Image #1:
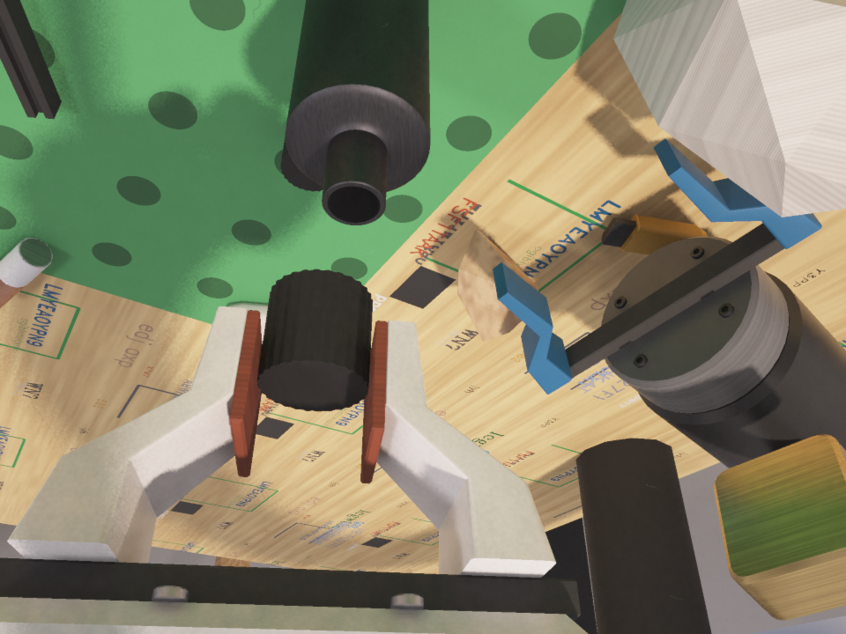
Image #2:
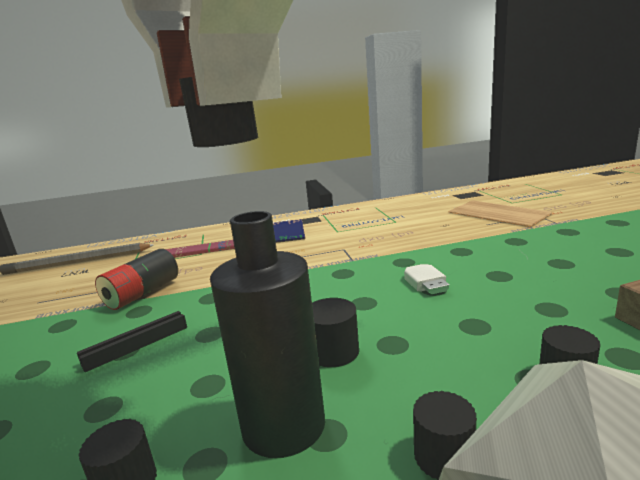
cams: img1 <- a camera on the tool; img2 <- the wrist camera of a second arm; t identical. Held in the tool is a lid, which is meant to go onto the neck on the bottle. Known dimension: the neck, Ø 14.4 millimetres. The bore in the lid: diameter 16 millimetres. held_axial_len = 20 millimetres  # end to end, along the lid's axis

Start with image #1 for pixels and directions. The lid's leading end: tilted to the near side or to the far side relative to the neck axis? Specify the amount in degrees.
0.9° to the near side
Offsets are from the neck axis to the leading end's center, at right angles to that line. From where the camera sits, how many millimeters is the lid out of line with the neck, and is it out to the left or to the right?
5 mm, to the left
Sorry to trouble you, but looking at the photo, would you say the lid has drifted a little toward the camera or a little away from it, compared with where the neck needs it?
away
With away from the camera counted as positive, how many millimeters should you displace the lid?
-2 mm
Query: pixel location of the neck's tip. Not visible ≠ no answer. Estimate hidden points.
(353, 205)
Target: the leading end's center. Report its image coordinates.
(321, 299)
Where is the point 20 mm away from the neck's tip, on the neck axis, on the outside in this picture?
(348, 275)
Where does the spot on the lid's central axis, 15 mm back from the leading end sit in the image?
(315, 363)
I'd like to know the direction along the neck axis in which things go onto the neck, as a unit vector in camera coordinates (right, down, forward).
[0.00, -0.83, 0.56]
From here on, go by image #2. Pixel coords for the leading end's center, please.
(226, 141)
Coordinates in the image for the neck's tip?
(250, 217)
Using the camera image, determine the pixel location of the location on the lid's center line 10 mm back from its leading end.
(220, 109)
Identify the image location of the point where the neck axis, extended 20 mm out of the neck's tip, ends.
(241, 158)
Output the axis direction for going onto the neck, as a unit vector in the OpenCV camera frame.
[0.09, 0.93, 0.34]
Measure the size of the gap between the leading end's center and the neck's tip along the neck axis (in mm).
25
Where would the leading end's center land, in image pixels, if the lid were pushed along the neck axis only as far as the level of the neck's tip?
(238, 215)
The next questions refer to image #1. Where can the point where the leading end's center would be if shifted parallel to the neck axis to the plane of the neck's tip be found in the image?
(330, 208)
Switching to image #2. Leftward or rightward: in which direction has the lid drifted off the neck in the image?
Leftward
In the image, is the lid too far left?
Yes
